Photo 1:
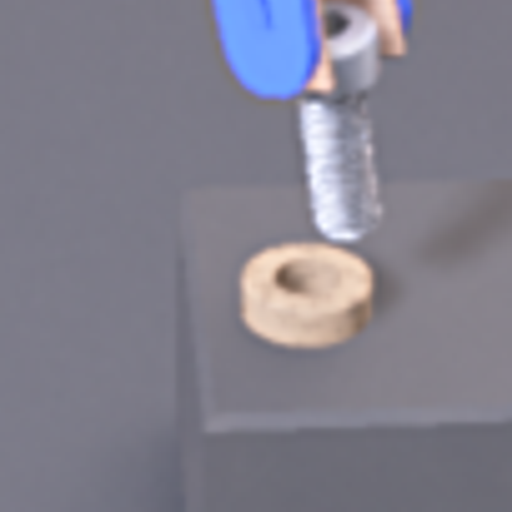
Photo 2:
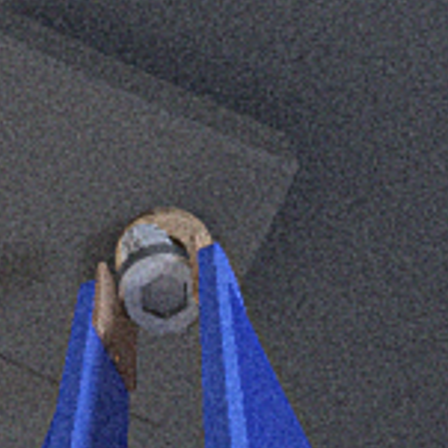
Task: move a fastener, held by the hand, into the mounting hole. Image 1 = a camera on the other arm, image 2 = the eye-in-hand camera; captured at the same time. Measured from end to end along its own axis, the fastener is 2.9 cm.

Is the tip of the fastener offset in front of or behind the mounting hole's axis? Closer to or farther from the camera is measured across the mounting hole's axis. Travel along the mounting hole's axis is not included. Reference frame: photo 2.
in front
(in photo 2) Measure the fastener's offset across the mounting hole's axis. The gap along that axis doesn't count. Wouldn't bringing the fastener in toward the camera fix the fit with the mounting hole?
No
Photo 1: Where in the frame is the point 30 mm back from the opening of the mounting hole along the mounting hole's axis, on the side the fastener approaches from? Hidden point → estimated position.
(315, 69)
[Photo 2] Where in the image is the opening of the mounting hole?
(163, 258)
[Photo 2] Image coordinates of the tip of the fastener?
(144, 245)
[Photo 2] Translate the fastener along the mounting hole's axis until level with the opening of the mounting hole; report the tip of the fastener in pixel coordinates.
(149, 230)
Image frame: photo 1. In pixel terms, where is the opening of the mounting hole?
(307, 276)
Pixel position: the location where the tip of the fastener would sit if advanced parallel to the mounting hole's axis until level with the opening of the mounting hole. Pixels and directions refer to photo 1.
(344, 291)
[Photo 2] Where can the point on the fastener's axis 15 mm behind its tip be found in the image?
(154, 270)
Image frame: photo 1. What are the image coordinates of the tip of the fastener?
(348, 221)
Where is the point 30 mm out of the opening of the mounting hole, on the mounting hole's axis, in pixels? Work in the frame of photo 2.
(151, 312)
